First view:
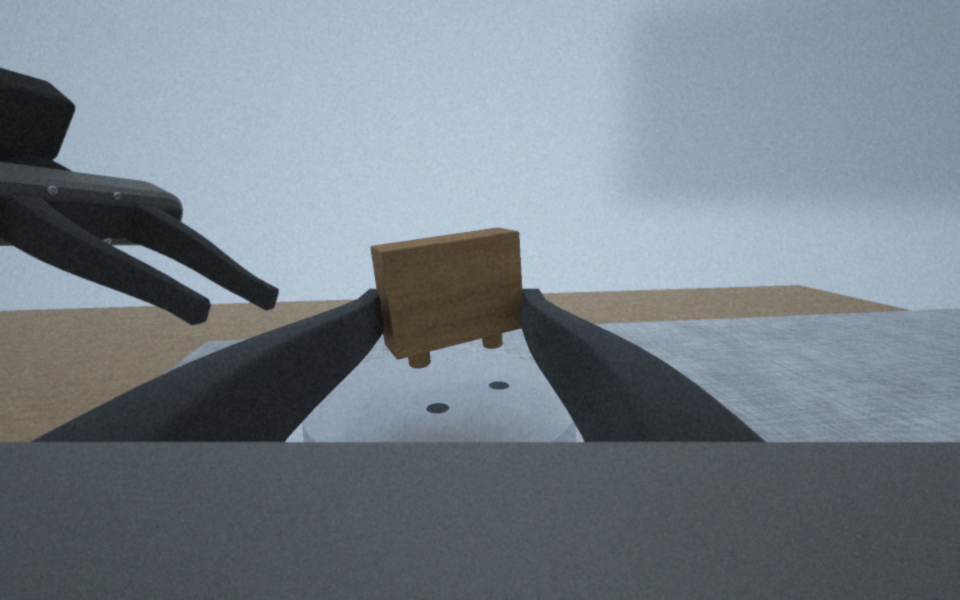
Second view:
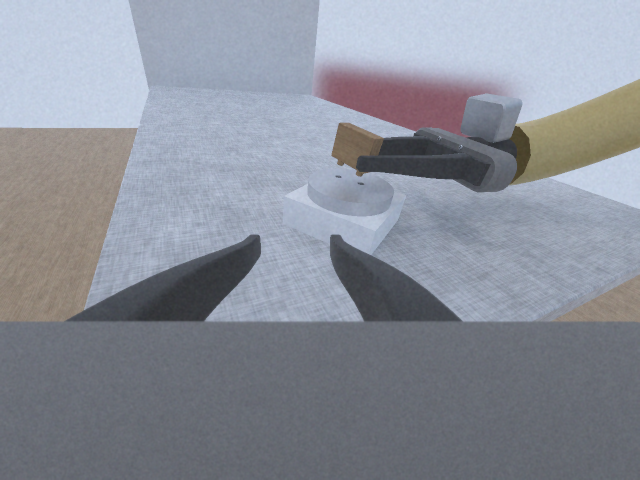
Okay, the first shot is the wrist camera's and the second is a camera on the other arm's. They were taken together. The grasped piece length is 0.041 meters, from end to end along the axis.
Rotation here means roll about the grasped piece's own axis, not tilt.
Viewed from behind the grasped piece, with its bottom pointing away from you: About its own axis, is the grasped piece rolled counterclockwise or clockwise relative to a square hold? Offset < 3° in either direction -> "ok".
Counterclockwise
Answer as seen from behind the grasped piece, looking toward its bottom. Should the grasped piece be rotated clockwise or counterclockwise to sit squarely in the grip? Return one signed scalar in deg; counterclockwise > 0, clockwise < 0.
-25.8
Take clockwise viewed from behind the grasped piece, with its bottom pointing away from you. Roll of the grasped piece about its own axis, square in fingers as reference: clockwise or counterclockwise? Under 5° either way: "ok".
Counterclockwise
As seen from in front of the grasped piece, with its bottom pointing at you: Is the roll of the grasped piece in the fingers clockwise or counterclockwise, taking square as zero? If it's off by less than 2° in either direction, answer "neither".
Clockwise
